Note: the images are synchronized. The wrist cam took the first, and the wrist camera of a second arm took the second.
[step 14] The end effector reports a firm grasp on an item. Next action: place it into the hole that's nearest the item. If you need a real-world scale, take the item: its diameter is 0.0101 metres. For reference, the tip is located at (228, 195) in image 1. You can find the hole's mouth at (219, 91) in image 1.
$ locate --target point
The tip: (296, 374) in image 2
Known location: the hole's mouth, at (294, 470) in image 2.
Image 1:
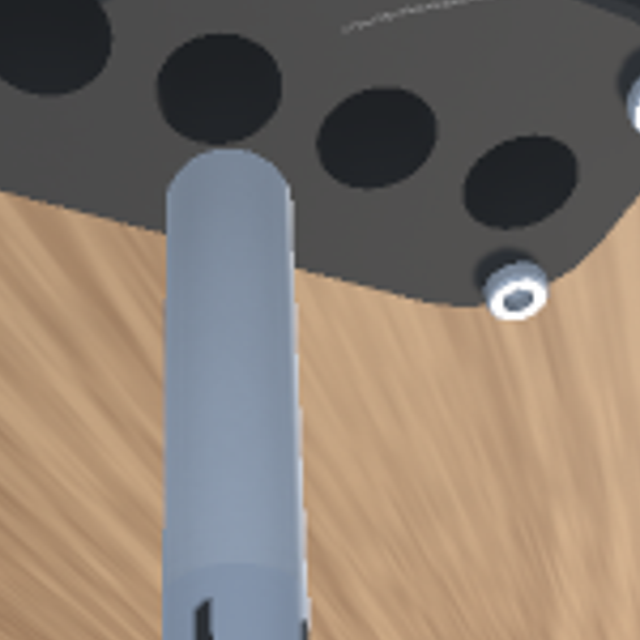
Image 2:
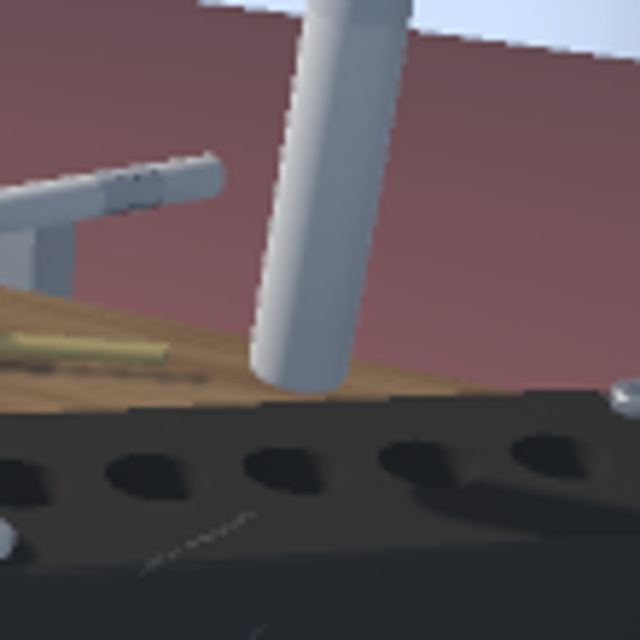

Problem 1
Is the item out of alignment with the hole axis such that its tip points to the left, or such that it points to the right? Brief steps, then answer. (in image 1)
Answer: Tip at (228, 195)
30 mm back along its center line: (233, 502)
If it were straight, that would be at (258, 500)
The difference has a component of 24.6 px to the left
At about 13.89 px/mm, that's 24.6 / 13.89 = 1.8 mm
Its tail end leans asin(1.8 / 30) = 3° that way, so its tip points to the right
Answer: right
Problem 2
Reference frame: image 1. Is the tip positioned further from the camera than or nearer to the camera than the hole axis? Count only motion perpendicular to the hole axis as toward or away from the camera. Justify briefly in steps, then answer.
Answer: Image 1: tip at (228, 195), hole at (219, 91)
Image 2: tip at (296, 374), hole at (294, 470)
Let g be the gap along the axis, d the offset away from image 1's camera, and s the offset to the right in image 1
s ≈ 0.0 mm
In image 1 it looks 7.5 mm out along the axis: 0.63 g + 0.78 d = 7.5
In image 2 it looks 9.7 mm out along the axis: 0.9 g + 0.29 d - 0.33 s = 9.7
Solving: g = 10.4 mm, d = 1.2 mm
Answer: further
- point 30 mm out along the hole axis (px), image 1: (246, 374)
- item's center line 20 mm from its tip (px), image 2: (328, 190)
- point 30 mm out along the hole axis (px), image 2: (328, 200)
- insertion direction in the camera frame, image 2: [-0.05, 0.91, 0.41]
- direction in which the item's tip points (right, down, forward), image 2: [-0.10, 0.92, 0.37]
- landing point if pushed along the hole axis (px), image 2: (285, 465)
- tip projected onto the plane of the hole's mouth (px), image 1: (219, 104)
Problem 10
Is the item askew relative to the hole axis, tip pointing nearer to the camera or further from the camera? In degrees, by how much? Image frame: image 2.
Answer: 2 deg nearer
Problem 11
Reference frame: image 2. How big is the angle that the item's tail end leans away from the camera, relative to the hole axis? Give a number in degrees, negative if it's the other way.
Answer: 2
